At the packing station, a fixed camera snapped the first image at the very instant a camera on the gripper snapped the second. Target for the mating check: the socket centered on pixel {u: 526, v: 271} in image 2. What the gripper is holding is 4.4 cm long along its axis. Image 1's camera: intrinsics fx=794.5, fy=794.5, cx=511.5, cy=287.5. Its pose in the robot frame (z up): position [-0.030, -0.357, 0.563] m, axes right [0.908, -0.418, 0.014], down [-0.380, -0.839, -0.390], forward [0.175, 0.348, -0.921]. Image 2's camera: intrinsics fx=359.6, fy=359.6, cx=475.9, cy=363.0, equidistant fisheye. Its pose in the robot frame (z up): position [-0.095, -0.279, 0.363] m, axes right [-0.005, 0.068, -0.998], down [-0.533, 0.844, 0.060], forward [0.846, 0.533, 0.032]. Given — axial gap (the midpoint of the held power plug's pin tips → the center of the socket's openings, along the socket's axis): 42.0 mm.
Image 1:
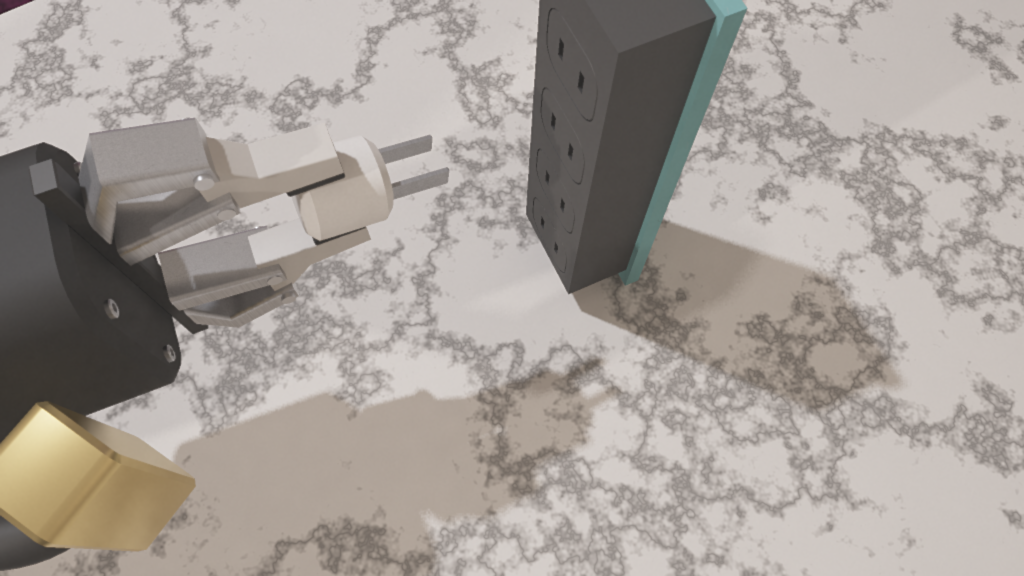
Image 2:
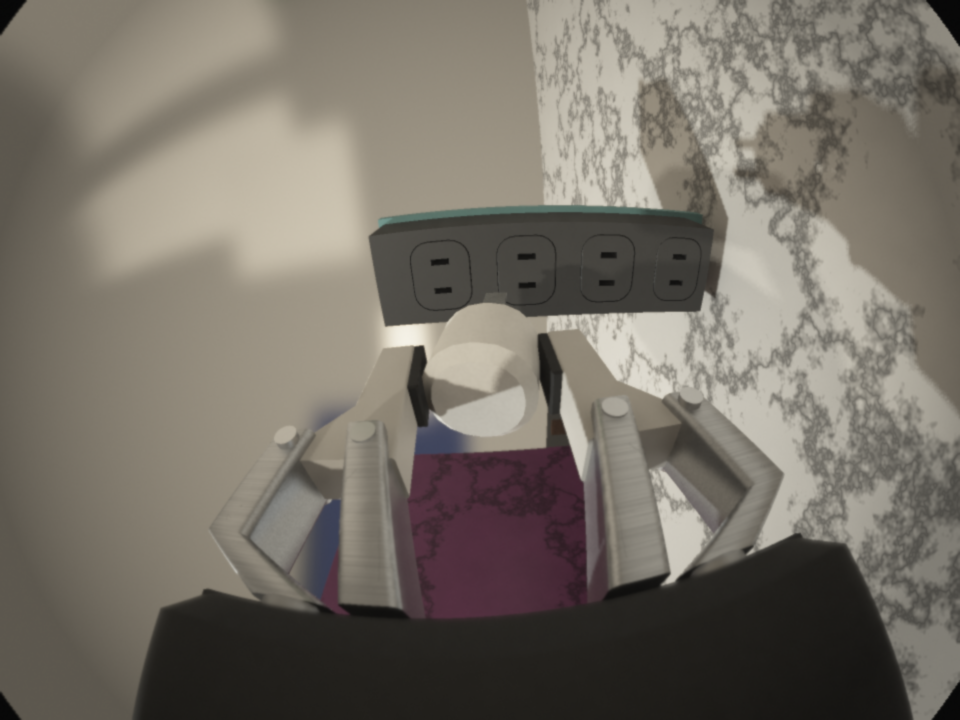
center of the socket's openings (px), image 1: (561, 136)
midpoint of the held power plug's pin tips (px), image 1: (439, 158)
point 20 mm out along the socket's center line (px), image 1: (506, 158)
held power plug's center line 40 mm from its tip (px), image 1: (310, 196)
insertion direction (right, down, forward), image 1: [0.91, -0.38, 0.18]
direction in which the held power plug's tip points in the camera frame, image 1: [0.89, -0.32, 0.31]
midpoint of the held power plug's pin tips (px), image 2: (498, 313)
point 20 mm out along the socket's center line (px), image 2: (534, 287)
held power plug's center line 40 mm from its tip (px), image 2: (480, 390)
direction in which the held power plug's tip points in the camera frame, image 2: [0.15, -0.53, 0.83]
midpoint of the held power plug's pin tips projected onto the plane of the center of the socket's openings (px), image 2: (492, 272)
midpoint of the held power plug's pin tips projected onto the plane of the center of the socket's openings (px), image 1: (565, 110)

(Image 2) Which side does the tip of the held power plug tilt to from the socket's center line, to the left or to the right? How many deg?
right, 8°

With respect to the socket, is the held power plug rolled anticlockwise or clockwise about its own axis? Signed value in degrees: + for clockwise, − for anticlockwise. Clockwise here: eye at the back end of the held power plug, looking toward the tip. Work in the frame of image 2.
-1

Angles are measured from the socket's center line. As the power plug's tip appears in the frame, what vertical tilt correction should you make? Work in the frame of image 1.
Tip tilted up

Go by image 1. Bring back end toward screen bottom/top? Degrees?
Toward screen bottom, 4°
